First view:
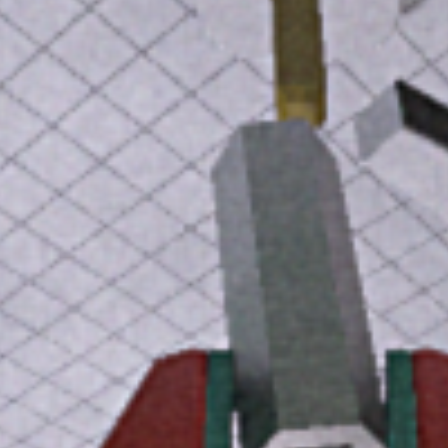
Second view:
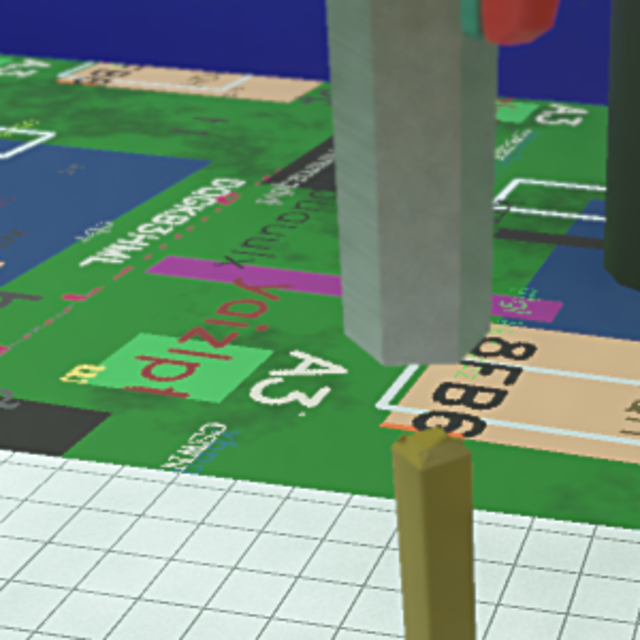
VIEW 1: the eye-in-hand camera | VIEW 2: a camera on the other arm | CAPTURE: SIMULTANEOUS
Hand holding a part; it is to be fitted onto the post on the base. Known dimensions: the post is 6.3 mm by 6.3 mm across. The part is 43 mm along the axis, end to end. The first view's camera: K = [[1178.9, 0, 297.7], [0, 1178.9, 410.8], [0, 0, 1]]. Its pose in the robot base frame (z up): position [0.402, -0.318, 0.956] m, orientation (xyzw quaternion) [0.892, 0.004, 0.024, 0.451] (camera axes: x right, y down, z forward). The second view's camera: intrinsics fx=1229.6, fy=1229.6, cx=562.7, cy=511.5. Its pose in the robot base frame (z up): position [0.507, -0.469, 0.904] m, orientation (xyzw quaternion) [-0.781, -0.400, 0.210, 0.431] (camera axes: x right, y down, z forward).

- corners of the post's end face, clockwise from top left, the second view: [396, 434], [439, 421], [465, 441], [422, 455]
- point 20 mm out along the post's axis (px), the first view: [308, 230]
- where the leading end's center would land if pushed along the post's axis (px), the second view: [422, 421]

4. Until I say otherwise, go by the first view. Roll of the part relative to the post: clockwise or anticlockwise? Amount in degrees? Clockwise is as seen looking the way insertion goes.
2° anticlockwise
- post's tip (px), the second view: [430, 437]
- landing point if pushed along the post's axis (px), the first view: [271, 106]

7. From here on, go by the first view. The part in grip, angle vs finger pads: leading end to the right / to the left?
left
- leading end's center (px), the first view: [273, 162]

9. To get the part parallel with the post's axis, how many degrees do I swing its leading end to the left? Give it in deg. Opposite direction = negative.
-4
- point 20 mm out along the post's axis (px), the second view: [422, 254]
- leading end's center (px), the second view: [418, 335]
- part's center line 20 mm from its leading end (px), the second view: [415, 143]

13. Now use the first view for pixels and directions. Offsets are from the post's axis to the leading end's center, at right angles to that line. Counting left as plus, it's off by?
3.6 mm

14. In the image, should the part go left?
No

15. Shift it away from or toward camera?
Away

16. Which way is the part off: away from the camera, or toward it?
toward
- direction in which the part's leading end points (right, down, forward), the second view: [-0.06, 0.81, 0.59]
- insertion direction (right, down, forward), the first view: [-0.04, -0.80, 0.59]
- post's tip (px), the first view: [301, 114]
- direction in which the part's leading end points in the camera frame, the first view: [-0.11, -0.80, 0.58]
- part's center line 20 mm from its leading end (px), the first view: [292, 289]

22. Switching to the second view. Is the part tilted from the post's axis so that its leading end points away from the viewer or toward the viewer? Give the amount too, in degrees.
4° away
